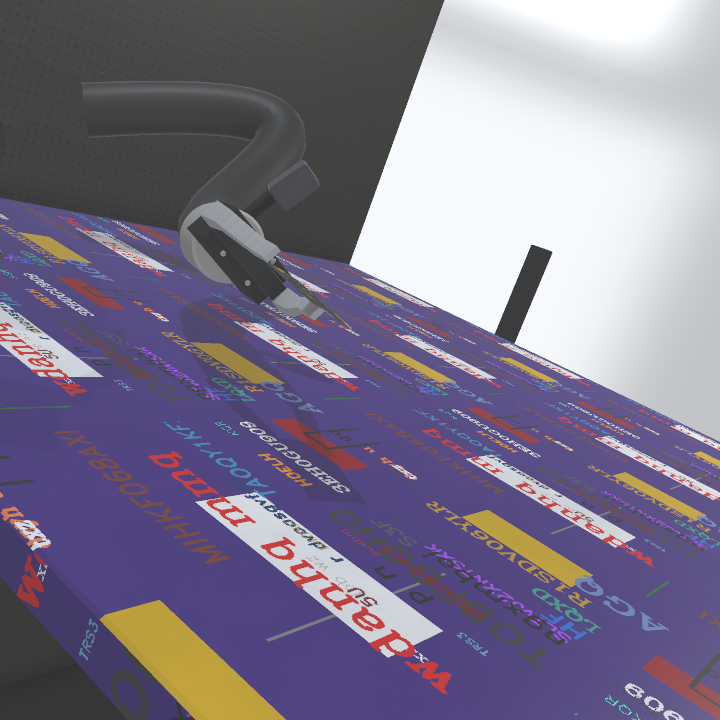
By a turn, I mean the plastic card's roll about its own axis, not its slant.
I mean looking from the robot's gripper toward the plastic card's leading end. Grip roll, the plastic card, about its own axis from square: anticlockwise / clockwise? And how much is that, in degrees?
9° clockwise

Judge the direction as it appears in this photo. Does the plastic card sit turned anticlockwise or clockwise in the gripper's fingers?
anticlockwise
